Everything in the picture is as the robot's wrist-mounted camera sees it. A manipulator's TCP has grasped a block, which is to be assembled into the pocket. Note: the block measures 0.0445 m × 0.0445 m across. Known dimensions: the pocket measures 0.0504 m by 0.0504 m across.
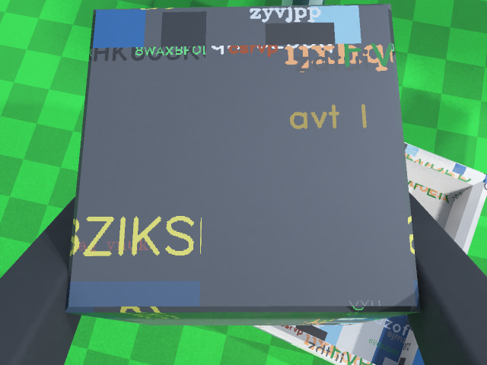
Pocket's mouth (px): [344, 233]
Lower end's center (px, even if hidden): [249, 229]
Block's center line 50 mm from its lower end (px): [242, 160]
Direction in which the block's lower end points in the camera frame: [0.03, 0.29, 0.96]
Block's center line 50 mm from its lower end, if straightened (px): [242, 160]
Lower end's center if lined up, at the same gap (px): [346, 231]
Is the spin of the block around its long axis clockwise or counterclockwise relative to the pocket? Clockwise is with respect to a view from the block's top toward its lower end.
Counterclockwise
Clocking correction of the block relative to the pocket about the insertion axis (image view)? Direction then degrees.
CW 24 deg
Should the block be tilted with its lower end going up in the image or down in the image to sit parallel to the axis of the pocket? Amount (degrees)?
0°
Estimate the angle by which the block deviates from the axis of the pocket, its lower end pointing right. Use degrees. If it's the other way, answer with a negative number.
0
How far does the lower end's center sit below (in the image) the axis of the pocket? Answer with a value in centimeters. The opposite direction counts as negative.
-0.06
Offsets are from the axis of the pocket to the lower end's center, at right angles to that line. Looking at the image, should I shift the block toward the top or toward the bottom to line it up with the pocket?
Shift it toward the bottom of the image.
